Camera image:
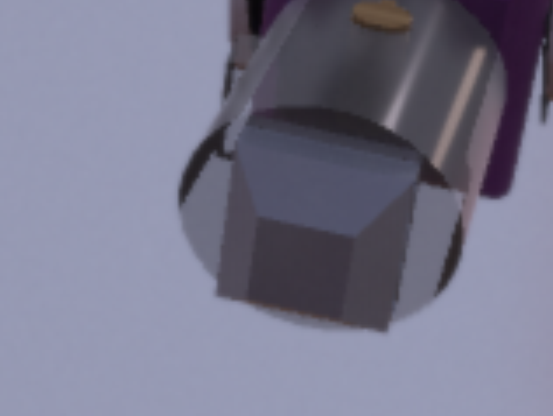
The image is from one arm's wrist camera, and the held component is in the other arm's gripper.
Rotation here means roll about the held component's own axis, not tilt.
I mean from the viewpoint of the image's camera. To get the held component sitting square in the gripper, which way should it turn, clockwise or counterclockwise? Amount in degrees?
counterclockwise, 8 deg
